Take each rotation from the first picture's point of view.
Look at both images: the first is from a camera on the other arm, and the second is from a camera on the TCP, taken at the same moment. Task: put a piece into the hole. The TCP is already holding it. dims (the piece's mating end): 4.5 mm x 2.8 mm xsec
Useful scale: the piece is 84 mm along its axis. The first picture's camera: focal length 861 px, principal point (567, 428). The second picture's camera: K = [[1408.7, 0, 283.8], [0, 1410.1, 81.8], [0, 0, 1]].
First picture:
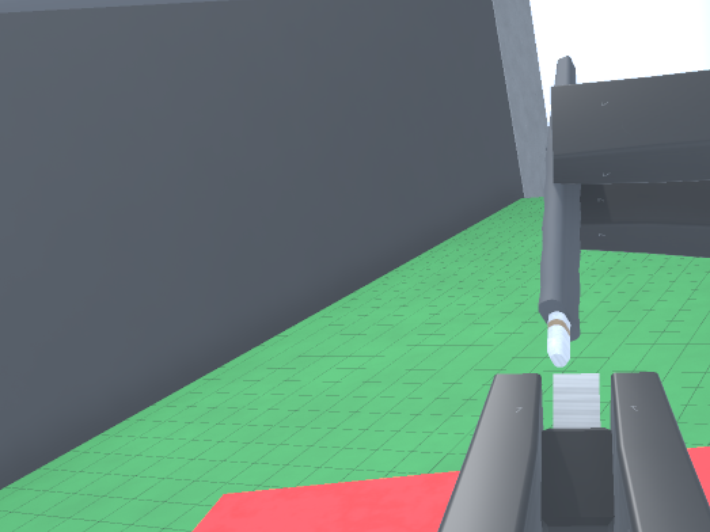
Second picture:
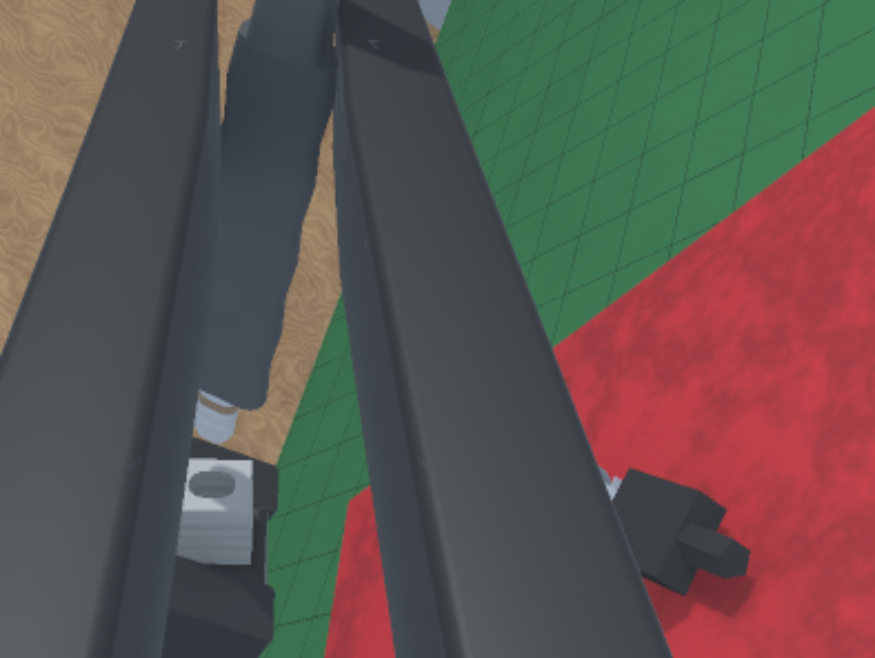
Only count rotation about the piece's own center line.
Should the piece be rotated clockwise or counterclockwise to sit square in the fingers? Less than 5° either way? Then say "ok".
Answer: Clockwise
